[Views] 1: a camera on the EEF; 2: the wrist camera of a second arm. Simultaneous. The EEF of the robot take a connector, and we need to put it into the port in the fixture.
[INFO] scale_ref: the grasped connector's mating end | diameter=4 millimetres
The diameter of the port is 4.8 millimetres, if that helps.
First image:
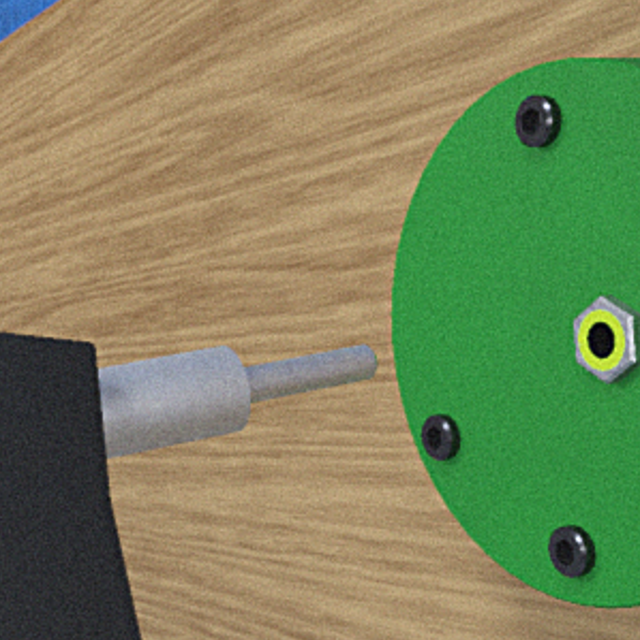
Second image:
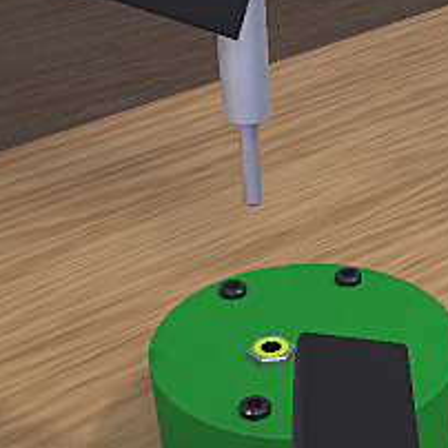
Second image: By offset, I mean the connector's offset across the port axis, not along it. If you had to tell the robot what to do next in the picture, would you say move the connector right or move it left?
I'd say move it right.

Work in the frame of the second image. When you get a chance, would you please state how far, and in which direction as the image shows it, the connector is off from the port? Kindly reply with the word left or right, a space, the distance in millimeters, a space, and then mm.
left 1 mm

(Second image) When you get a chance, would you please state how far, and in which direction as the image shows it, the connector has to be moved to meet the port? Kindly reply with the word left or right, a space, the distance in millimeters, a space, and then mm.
right 1 mm

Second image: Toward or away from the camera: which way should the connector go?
Away from the camera

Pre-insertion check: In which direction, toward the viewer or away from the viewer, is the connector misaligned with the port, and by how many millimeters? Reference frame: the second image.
Toward the viewer, 2 mm

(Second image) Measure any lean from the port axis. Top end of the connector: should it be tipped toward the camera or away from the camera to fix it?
toward
